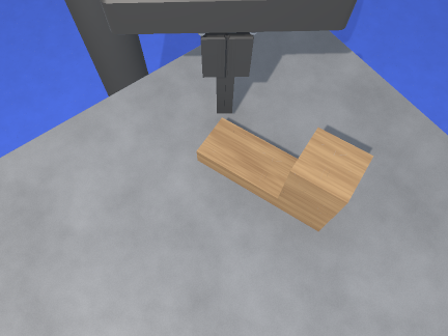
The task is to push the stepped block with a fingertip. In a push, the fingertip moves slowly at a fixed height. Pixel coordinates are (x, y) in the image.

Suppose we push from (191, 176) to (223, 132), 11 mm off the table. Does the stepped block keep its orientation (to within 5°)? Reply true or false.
false

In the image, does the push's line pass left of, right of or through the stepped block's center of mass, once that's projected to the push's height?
Left of it

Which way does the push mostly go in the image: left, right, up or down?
up
